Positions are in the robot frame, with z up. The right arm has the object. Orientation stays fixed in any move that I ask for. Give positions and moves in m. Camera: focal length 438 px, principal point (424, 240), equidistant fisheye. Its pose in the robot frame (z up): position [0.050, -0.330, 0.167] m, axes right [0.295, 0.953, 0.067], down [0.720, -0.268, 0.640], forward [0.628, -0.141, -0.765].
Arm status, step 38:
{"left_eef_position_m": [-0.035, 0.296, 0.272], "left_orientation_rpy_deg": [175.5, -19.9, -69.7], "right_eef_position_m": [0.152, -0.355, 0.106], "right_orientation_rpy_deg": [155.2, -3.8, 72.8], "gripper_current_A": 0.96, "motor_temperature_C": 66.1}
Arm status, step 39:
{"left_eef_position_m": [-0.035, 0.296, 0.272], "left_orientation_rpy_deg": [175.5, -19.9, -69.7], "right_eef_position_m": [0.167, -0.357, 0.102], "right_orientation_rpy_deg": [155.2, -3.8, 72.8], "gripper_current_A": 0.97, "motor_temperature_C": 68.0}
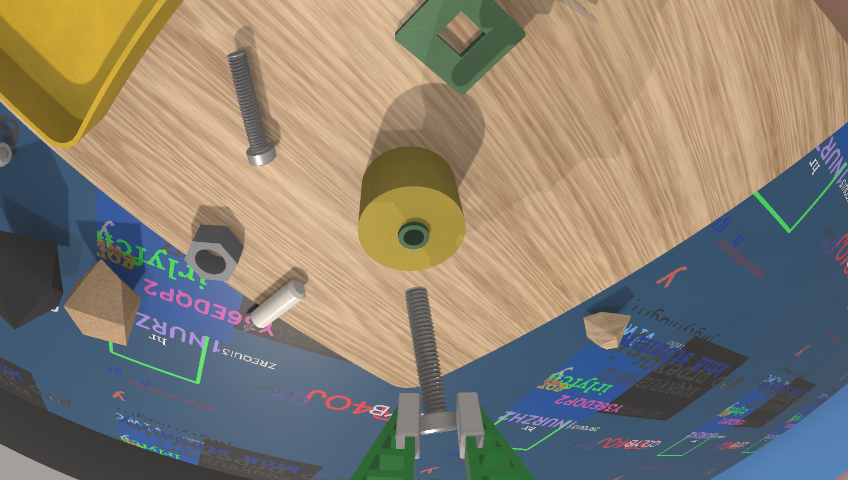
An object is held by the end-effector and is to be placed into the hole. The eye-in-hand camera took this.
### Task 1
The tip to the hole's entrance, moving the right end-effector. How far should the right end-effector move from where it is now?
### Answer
[0.002, 0.000, -0.031]

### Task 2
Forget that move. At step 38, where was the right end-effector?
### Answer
[0.152, -0.355, 0.106]

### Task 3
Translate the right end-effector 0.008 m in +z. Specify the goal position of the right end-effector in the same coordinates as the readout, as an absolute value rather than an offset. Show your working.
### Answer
Now at [0.167, -0.357, 0.102]
Move by [0.000, 0.000, 0.008]
x: 0.167 + 0.000 = 0.167
y: -0.357 + 0.000 = -0.357
z: 0.102 + 0.008 = 0.110
Answer: [0.167, -0.357, 0.110]
